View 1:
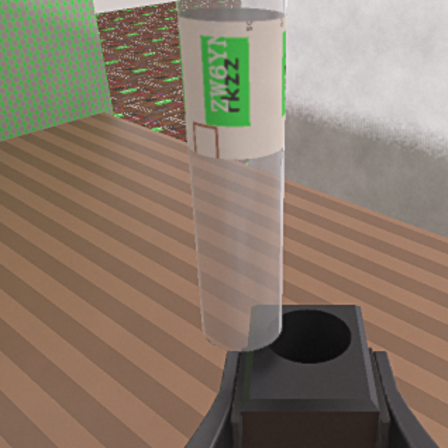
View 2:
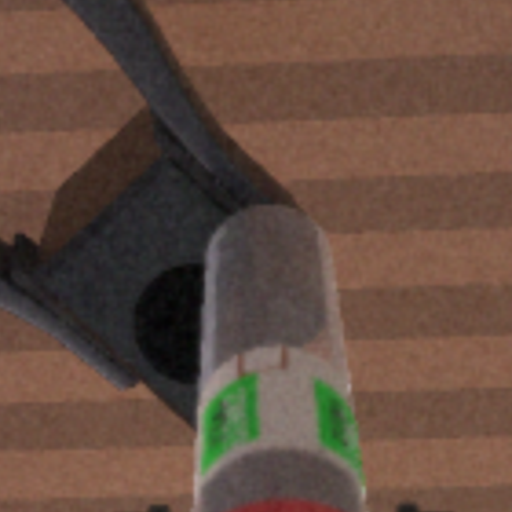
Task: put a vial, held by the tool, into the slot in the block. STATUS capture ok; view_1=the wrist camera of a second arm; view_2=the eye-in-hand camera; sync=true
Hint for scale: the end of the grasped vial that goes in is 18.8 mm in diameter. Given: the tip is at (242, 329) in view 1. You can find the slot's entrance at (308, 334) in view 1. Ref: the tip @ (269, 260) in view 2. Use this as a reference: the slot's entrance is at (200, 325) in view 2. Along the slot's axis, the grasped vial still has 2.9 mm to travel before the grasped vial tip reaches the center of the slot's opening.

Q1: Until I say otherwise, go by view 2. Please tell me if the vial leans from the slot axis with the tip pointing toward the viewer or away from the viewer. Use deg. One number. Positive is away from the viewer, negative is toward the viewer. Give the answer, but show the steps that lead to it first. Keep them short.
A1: Tip at (269, 260)
50 mm back along its center line: (276, 431)
If it were straight, that would be at (278, 422)
The difference has a component of 9.0 px away from the viewer
At about 7.4 px/mm, that's 9.0 / 7.4 = 1.2 mm
Its rear end leans asin(1.2 / 50) = 1° that way, so its tip points toward the viewer
Answer: -1

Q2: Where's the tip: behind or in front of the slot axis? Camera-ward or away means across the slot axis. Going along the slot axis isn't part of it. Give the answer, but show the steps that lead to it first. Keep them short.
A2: View 2: tip at (269, 260), slot at (200, 325)
View 1: tip at (242, 329), slot at (308, 334)
Let g be the gap along the axis, d the offset away from view 2's camera, and s the offset to the right in view 2
s ≈ 10.4 mm
In view 2 it looks -10.2 mm out along the axis: 0.43 g + 0.9 d - 0.05 s = -10.2
In view 1 it looks 0.9 mm out along the axis: 0.78 g + 0.47 d + 0.41 s = 0.9
Solving: g = 3.0 mm, d = -12.2 mm
Answer: In front

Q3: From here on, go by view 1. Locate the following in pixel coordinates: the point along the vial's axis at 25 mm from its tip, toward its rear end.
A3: (239, 237)

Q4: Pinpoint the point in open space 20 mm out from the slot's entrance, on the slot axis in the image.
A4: (309, 265)

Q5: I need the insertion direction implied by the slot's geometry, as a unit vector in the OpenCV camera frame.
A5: [0.00, 0.84, 0.54]

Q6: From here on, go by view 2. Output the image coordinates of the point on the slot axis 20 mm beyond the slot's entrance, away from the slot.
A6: (197, 385)

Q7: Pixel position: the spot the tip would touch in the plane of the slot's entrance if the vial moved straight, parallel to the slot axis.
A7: (268, 252)

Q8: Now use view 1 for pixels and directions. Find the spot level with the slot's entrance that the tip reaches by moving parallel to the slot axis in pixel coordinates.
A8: (242, 339)
